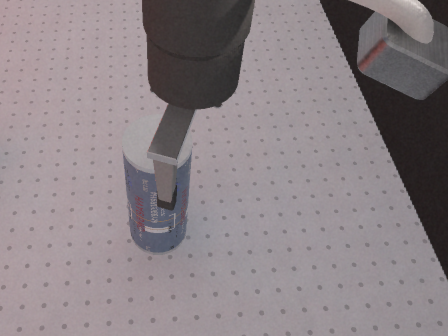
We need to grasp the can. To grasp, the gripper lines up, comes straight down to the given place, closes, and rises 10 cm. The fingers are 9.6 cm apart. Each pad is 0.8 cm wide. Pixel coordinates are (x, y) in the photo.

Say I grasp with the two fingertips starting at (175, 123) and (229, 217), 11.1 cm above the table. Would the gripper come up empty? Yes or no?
Yes
